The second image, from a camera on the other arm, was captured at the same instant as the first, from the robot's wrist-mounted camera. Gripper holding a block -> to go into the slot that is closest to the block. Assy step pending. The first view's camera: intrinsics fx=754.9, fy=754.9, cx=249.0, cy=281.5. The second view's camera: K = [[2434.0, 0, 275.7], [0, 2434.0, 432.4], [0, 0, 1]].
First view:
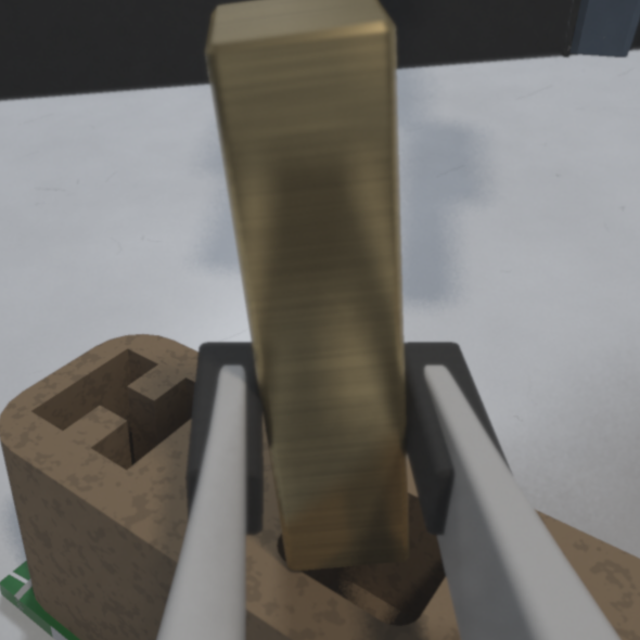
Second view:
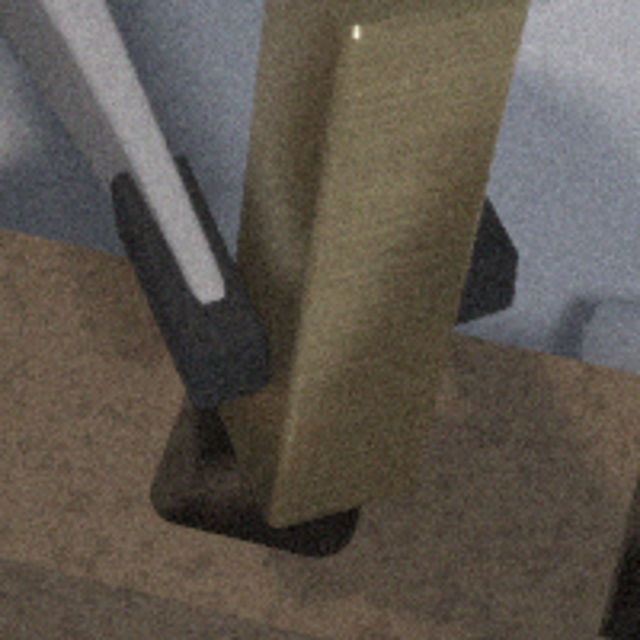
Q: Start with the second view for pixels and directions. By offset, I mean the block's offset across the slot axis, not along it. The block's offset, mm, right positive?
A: 5.0 mm
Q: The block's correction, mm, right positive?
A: -5.0 mm
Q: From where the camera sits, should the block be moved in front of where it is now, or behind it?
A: behind
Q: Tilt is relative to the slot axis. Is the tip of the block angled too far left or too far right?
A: Too far left
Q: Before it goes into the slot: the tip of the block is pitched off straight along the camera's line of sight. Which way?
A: Toward the lens
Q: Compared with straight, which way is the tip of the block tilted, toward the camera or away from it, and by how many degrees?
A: Toward the camera, 4°
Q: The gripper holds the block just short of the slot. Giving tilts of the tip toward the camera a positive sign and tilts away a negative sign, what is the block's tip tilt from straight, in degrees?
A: +4°
